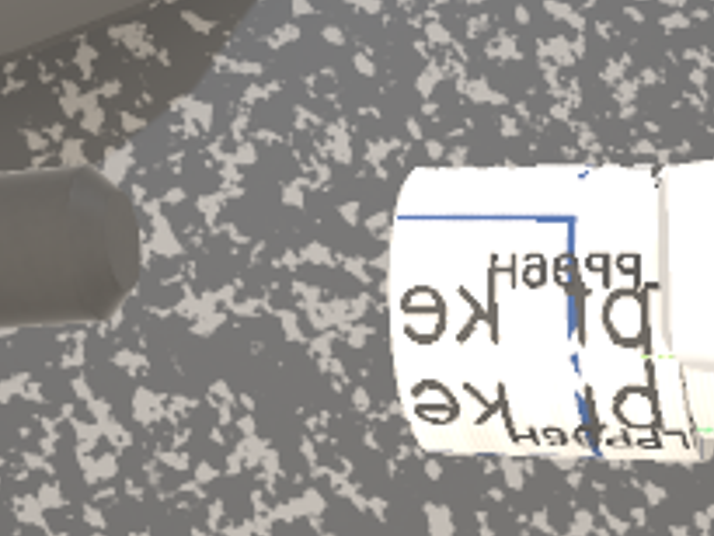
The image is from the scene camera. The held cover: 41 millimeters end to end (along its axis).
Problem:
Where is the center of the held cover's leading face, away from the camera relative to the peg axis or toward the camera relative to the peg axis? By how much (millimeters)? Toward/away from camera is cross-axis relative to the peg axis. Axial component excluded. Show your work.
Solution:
Leading end at x=422, y=308, peg at x=123, y=239
Gap along the axis ≈ 19.1 mm
Pushed straight on, it lands at x=114, y=331
Its miss has a component of 19.2 px toward the camera
Scale that way ≈ 5.6 px/mm
Offset = 19.2 / 5.6 = 3.4 mm
Final answer: 3.4 mm toward

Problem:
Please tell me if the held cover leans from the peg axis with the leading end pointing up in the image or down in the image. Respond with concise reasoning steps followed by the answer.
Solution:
Leading end at x=422, y=308
10 mm back along its center line: x=596, y=310
If it were straight, that would be at x=593, y=295
The difference has a component of 15.9 px down in the image
At about 17.95 px/mm, that's 15.9 / 17.95 = 0.9 mm
Its rear end leans asin(0.9 / 10) = 5° that way, so its leading end points up in the image
Final answer: up

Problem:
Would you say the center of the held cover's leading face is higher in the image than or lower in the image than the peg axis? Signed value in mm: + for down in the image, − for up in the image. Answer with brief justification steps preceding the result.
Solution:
Leading end at x=422, y=308, peg at x=123, y=239
Gap along the axis ≈ 19.1 mm
Pushed straight on, it lands at x=114, y=331
Its miss has a component of 91.1 px down in the image
Scale that way ≈ 16.57 px/mm
Offset = 91.1 / 16.57 = 5.5 mm
Final answer: 5.5
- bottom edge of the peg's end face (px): x=129, y=290
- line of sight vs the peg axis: 70 degrees
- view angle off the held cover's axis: 77 degrees
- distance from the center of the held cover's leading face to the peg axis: 6.5 mm
